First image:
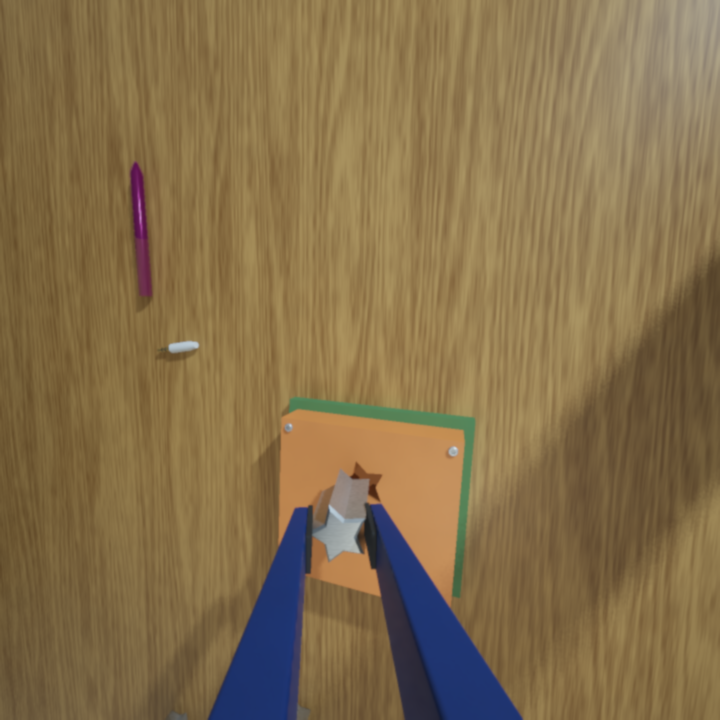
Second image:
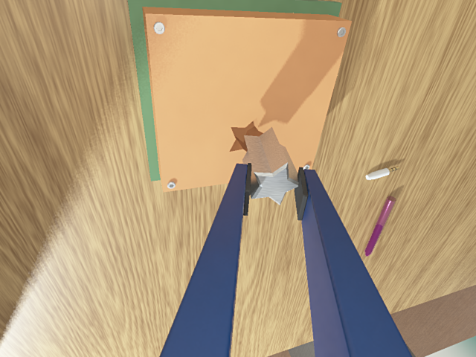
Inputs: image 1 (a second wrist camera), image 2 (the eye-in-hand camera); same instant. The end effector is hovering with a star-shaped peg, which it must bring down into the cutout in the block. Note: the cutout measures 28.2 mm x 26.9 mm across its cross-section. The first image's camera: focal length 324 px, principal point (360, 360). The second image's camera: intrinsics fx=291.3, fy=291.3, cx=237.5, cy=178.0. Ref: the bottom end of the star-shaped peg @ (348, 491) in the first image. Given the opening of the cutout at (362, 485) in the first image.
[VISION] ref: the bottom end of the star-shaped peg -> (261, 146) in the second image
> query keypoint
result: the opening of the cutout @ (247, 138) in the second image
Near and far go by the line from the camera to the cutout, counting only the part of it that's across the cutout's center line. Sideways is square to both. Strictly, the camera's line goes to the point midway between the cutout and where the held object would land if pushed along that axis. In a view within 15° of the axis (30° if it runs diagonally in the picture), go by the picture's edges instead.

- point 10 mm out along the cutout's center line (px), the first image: (357, 493)
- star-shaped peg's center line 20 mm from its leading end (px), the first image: (343, 511)
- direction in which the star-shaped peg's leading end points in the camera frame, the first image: [0.07, -0.10, 0.99]
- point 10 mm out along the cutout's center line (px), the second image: (253, 146)
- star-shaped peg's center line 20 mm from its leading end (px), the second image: (268, 164)
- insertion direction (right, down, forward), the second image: [-0.31, -0.58, 0.75]
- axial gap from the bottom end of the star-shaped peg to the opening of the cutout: 11 mm
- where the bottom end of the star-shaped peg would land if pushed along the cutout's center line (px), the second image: (255, 138)
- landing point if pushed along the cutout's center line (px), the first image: (353, 482)
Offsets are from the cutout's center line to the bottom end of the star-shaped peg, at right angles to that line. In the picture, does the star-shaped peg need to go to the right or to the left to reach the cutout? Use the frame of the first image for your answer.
It needs to go to the right.
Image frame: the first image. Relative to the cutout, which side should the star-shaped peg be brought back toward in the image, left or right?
Right
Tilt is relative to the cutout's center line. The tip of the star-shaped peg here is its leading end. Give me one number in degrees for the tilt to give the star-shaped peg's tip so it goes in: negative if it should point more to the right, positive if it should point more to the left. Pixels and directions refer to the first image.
-10°
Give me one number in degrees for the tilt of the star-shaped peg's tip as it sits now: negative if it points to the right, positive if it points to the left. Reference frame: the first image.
+10°
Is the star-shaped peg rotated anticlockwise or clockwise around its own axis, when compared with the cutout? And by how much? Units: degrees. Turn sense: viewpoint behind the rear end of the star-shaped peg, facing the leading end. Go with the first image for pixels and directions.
anticlockwise, 2 deg
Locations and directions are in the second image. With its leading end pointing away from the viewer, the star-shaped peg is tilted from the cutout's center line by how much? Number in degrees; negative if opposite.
7
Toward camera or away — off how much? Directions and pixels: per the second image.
3 mm away from the camera.
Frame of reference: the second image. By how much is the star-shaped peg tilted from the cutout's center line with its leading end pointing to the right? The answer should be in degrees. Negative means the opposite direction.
9
